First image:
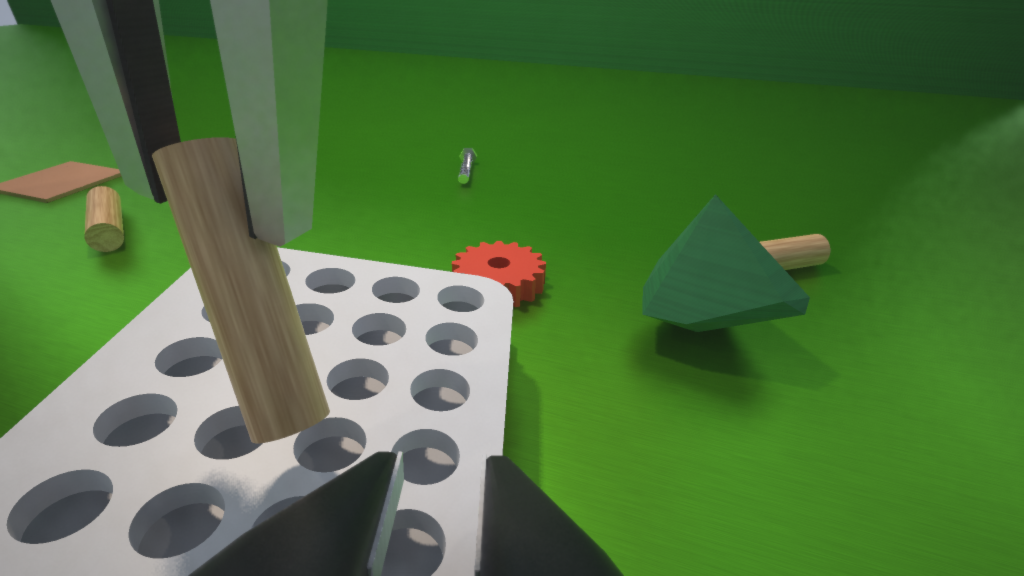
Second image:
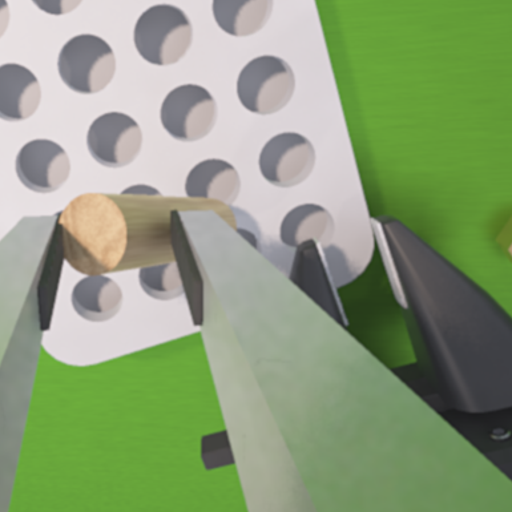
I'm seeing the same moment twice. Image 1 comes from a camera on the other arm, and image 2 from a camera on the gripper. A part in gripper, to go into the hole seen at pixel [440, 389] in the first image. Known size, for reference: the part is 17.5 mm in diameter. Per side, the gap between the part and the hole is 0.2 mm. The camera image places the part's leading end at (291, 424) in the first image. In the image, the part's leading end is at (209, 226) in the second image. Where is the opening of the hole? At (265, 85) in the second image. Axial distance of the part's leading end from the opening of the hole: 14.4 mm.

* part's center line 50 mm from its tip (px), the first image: (220, 212)
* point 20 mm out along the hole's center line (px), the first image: (445, 336)
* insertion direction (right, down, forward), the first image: [-0.14, 0.83, 0.54]
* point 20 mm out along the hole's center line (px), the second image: (282, 90)
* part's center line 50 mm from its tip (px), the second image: (124, 232)
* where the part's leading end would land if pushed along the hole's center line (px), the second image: (203, 213)
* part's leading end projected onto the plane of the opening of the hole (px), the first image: (296, 465)
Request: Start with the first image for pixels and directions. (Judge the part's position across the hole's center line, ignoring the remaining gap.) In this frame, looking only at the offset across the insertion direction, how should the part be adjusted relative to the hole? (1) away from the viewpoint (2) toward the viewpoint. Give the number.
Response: 1
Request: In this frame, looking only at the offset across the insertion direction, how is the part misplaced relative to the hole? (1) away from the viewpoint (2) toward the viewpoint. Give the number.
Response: 2
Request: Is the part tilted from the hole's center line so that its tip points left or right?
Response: right
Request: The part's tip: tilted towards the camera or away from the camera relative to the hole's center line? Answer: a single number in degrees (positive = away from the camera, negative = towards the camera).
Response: -30.3
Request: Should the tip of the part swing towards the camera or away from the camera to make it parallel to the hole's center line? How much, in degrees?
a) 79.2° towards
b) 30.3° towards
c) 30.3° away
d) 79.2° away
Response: c
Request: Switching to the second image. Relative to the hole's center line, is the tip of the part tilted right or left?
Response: right
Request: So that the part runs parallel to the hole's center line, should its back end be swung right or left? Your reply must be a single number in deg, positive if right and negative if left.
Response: +30.4
